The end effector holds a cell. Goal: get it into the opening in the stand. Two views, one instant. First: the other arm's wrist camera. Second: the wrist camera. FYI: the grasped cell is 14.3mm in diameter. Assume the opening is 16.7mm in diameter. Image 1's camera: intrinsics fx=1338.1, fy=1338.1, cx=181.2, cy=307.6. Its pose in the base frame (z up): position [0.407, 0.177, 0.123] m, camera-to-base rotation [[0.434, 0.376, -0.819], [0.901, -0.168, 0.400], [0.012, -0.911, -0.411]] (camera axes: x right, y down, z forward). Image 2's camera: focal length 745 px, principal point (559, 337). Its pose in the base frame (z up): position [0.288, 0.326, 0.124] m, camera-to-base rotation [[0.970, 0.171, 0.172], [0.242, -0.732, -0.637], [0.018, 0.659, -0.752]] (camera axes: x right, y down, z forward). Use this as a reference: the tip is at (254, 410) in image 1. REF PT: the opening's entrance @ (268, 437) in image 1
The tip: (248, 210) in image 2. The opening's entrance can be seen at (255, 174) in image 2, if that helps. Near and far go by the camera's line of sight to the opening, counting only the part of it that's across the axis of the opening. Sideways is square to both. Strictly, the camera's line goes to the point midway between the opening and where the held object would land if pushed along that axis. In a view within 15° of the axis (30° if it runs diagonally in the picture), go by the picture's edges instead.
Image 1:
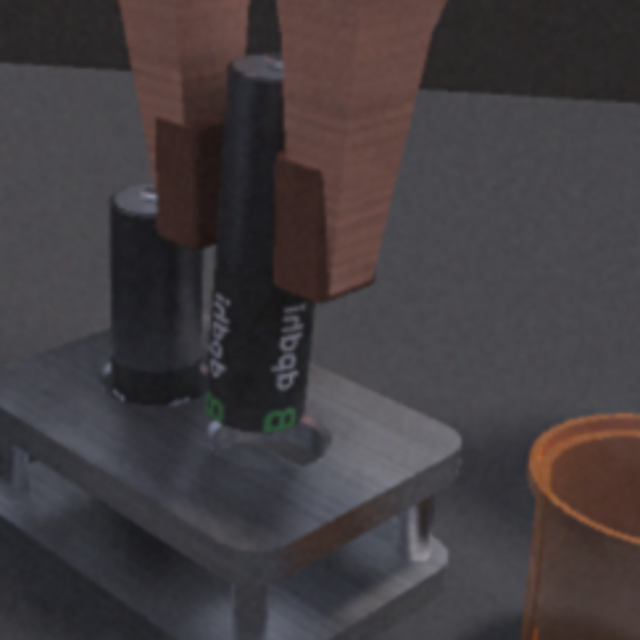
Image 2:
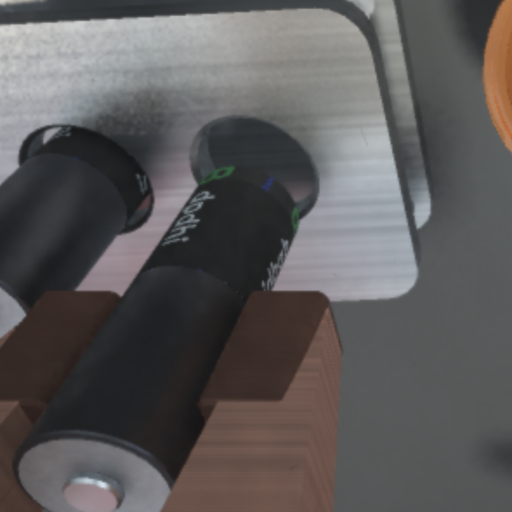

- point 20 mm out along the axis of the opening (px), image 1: (274, 312)
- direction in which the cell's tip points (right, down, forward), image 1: [-0.05, 0.91, 0.41]
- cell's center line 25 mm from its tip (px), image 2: (189, 318)
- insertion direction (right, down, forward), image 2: [-0.02, -0.66, 0.75]
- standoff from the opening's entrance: 5.3 mm
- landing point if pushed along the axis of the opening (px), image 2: (258, 191)
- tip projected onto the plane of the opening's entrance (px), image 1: (253, 442)
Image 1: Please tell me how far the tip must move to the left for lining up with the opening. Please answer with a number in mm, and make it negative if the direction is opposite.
-2.2
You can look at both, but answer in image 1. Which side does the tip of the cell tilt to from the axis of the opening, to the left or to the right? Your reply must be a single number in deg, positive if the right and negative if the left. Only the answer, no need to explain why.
-2.1
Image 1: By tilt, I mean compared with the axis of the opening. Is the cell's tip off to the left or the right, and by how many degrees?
The left, 2.1°
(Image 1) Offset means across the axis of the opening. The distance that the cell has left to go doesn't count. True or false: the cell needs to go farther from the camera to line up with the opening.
True
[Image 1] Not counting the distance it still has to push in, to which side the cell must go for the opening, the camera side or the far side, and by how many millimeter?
To the far side, 1.8 mm.
